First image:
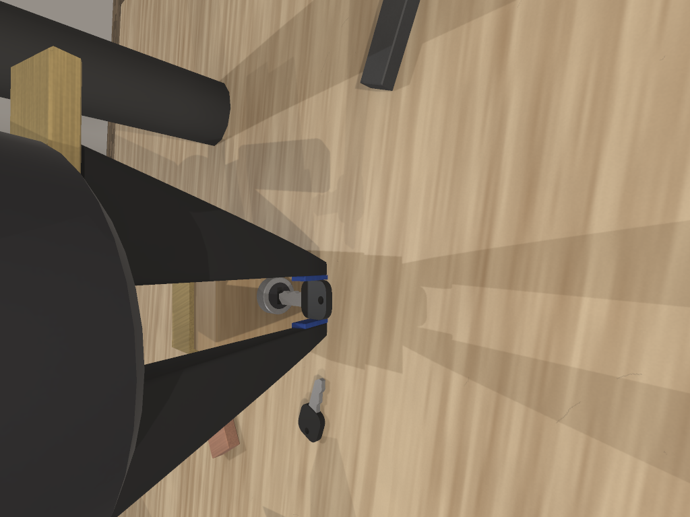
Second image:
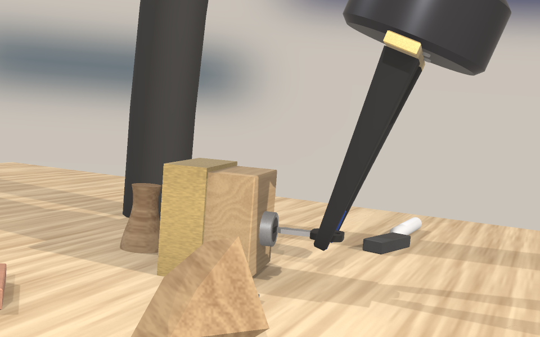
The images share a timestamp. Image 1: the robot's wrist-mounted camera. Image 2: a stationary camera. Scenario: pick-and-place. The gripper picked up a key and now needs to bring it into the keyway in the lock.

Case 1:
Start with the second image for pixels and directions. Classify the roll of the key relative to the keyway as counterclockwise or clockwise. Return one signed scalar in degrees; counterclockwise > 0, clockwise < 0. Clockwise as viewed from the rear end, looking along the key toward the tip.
0

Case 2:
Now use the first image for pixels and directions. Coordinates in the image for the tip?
(281, 295)

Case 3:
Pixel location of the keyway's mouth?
(279, 295)

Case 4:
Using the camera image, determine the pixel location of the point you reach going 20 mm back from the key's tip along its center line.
(303, 298)

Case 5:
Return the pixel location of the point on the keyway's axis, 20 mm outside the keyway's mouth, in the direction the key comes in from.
(302, 297)

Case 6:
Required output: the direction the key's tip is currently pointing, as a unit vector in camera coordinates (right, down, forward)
[-0.70, 0.02, 0.71]

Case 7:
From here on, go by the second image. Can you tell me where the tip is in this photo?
(277, 229)

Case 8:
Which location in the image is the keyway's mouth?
(274, 229)

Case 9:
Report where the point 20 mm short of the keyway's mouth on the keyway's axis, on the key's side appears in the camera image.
(308, 233)

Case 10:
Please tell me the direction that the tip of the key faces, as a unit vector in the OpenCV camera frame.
[-0.97, -0.09, 0.23]

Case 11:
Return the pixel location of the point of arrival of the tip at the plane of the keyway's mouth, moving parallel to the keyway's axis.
(274, 229)

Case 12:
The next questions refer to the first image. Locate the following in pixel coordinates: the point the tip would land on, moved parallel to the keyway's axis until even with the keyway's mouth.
(279, 295)
